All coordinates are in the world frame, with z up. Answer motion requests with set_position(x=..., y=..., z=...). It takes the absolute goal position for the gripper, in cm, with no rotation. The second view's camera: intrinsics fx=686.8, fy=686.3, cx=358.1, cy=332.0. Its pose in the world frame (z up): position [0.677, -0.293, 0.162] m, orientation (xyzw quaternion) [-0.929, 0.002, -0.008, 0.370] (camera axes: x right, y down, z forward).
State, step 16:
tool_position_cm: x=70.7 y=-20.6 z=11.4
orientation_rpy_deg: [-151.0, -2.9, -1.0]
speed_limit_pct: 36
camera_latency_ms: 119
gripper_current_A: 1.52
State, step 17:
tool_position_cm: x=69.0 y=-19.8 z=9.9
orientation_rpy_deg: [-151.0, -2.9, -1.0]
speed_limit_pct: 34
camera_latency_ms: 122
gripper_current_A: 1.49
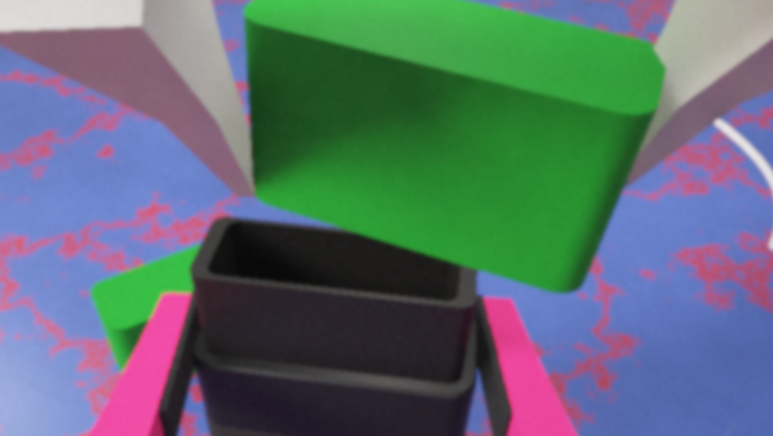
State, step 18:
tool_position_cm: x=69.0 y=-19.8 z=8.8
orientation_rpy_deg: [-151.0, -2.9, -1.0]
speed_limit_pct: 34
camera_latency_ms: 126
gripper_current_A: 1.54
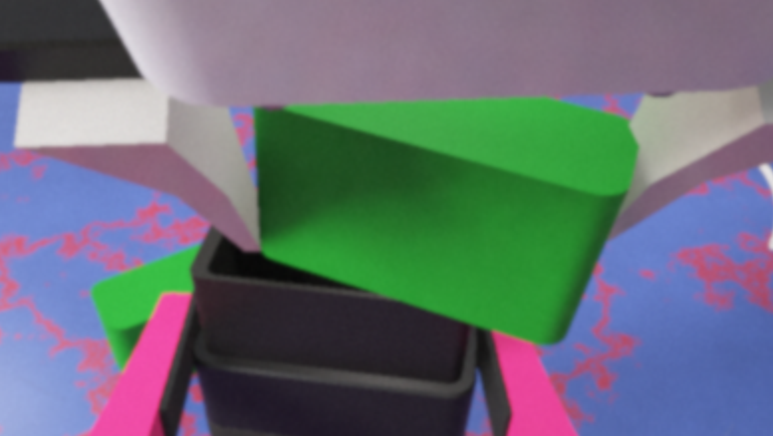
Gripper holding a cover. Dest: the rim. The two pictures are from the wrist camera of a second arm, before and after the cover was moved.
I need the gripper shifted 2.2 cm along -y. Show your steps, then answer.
Now at x=69.0 y=-19.8 z=8.8
Move by x=0.0 y=-2.2 z=0.0
x: 69.0 + 0.0 = 69.0
y: -19.8 - 2.2 = -22.0
z: 8.8 + 0.0 = 8.8
Answer: set_position(x=69.0, y=-22.0, z=8.8)

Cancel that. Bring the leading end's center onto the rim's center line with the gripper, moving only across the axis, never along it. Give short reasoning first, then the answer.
Now at x=69.0 y=-19.8 z=8.8
Move by x=-1.4 y=0.3 z=0.0
x: 69.0 - 1.4 = 67.6
y: -19.8 + 0.3 = -19.5
z: 8.8 + 0.0 = 8.8
Answer: set_position(x=67.6, y=-19.5, z=8.8)

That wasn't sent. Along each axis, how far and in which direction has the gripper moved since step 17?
x=0.0 y=0.0 z=-1.1
